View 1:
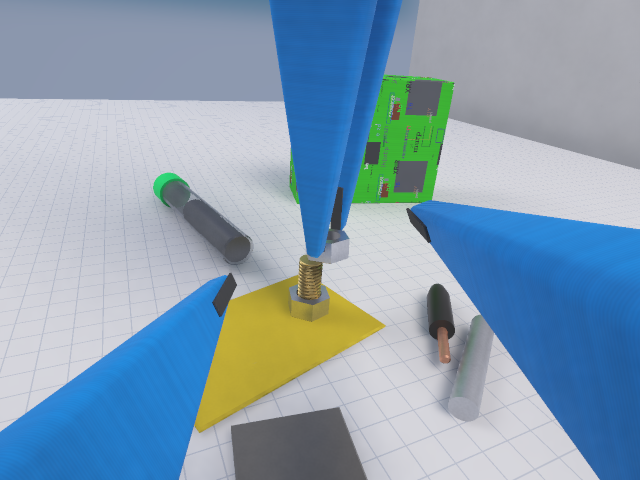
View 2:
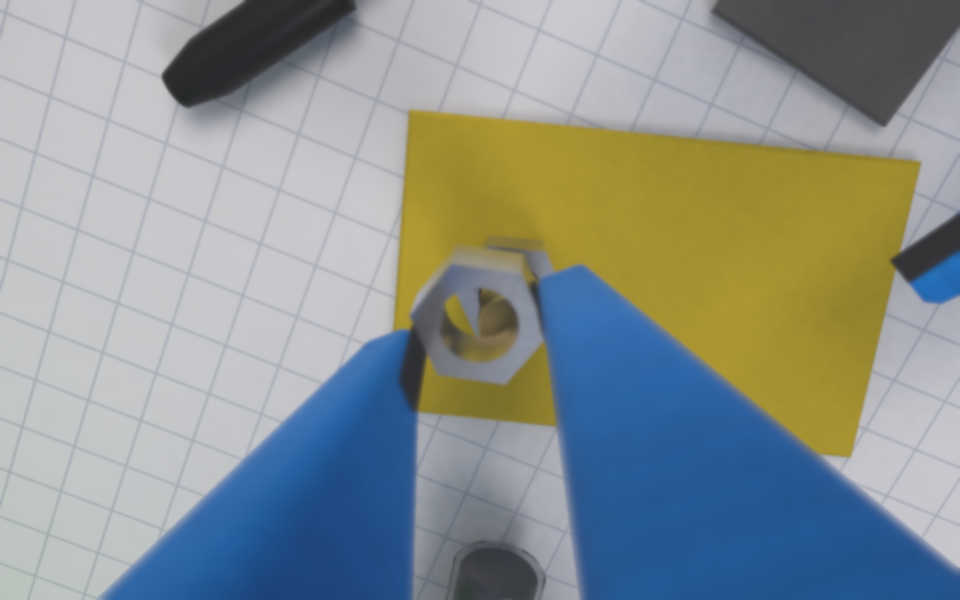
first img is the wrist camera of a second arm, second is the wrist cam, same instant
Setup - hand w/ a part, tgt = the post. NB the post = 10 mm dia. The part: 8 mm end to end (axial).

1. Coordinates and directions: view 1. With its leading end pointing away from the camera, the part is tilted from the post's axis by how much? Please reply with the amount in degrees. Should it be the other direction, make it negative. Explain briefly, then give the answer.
If it were straight, the part would be seen about 62° from end-on
It's seen about 67° from end-on
Its rear end leans 67 - 62 = 5° away from the camera, so its leading end points toward the camera
Final answer: -5
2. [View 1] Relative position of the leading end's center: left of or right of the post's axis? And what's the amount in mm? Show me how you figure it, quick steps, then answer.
Leading end at (326, 255), post at (311, 259)
Gap along the axis ≈ 2.4 mm
Pushed straight on, it lands at (326, 260)
Its miss has a component of 14.8 px right
Scale that way ≈ 2.46 px/mm
Offset = 14.8 / 2.46 = 6.0 mm
Final answer: Right, 6.0 mm
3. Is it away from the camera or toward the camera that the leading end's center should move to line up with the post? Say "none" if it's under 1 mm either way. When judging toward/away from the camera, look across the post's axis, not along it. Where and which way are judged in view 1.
none
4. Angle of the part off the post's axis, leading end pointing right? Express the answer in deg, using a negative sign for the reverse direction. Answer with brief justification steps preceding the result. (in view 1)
Leading end at (326, 255)
10 mm back along its center line: (327, 231)
If it were straight, that would be at (328, 232)
The difference has a component of 1.2 px left
At about 2.54 px/mm, that's 1.2 / 2.54 = 0.5 mm
Its rear end leans asin(0.5 / 10) = 3° that way, so its leading end points right
Final answer: 3
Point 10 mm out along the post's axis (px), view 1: (312, 236)
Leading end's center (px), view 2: (482, 302)
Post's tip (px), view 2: (510, 327)
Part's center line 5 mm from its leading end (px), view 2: (480, 315)
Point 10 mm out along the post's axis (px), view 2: (510, 351)
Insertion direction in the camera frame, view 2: [0.04, -0.28, 0.96]
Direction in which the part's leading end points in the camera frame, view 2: [0.07, -0.36, 0.93]
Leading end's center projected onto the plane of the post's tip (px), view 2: (483, 297)
